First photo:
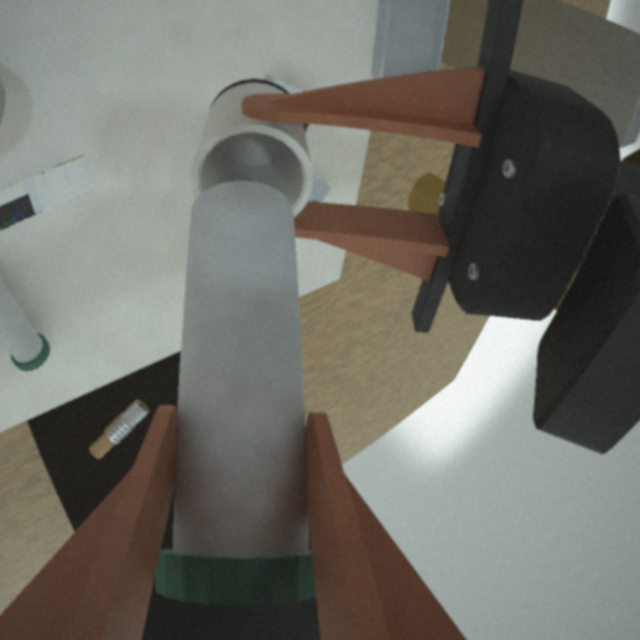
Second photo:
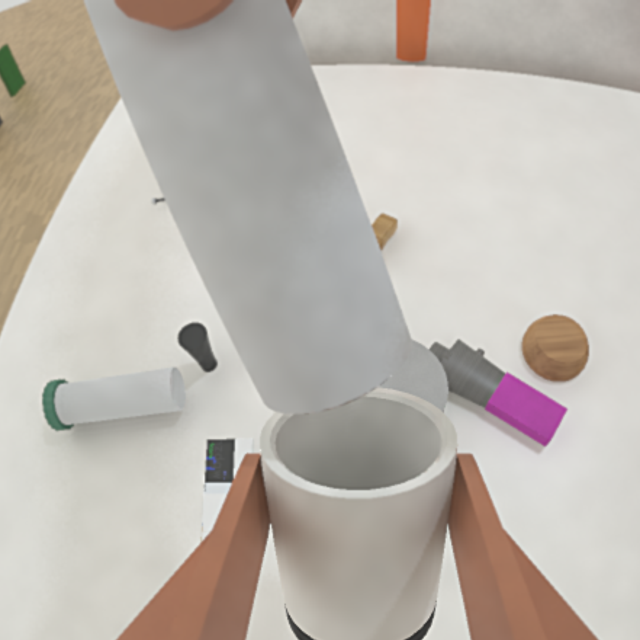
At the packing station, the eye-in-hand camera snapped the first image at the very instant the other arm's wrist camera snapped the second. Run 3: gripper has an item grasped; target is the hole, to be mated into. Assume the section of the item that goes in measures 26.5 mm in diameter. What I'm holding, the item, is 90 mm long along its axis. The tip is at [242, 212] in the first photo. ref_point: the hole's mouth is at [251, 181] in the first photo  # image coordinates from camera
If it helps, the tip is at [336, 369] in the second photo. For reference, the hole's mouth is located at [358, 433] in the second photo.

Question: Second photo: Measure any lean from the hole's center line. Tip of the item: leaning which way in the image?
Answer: Right
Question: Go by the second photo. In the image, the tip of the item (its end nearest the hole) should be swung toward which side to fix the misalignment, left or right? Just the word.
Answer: left
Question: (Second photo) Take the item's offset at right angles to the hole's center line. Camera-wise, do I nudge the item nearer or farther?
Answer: nearer
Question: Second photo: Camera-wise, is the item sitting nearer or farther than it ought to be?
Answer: farther
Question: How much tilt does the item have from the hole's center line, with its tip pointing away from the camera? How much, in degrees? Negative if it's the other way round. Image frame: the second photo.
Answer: 1
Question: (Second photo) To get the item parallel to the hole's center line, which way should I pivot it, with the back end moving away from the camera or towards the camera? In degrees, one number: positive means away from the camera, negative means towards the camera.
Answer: 1
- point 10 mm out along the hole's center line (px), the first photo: [250, 198]
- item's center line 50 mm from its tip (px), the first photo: [241, 400]
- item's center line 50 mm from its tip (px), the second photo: [213, 75]
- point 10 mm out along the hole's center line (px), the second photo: [357, 381]
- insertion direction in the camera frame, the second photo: [0.00, 0.90, 0.44]
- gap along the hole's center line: 11.1 mm
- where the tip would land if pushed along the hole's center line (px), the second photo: [338, 426]
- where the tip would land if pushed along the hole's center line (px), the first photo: [243, 191]
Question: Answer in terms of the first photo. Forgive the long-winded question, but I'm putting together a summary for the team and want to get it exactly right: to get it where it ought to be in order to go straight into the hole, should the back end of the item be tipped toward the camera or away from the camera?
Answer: Toward
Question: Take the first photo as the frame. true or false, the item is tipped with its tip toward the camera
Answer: true
